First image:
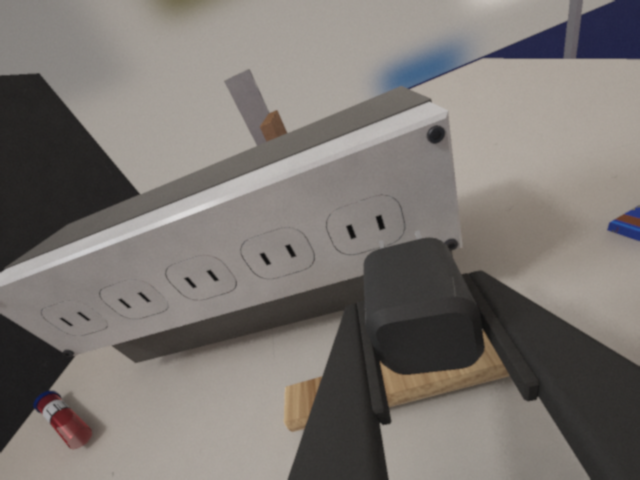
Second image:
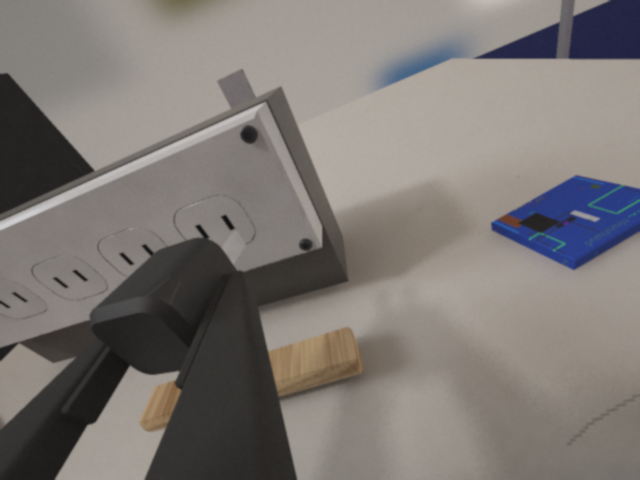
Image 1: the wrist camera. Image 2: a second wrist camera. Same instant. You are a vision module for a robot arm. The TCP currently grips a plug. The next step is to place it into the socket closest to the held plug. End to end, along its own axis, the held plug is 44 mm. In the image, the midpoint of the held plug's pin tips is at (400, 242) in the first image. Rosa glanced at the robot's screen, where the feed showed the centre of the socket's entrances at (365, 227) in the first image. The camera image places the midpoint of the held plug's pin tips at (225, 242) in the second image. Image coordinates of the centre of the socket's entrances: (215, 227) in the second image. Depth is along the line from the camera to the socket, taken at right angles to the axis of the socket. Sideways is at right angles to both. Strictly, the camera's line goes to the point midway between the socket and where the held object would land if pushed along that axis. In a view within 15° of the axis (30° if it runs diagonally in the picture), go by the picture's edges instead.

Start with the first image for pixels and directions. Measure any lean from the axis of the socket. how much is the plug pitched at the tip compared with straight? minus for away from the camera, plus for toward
-5°
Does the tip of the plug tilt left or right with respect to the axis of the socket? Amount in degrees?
5 degrees right
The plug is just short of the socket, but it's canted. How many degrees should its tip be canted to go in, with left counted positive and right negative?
+5°
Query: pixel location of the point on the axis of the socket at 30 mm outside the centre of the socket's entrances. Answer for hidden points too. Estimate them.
(378, 275)
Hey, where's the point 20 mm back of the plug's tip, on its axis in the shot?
(409, 278)
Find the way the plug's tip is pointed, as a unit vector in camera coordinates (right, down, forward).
[0.11, -0.53, 0.84]
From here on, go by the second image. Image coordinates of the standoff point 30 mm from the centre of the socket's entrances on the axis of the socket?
(186, 275)
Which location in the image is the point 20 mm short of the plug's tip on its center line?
(198, 278)
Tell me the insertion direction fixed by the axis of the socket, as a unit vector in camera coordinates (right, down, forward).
[0.00, -0.57, 0.82]
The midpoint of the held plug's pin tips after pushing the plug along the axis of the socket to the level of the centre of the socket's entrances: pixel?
(236, 218)
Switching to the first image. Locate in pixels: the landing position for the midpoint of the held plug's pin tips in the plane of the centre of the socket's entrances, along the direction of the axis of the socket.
(390, 218)
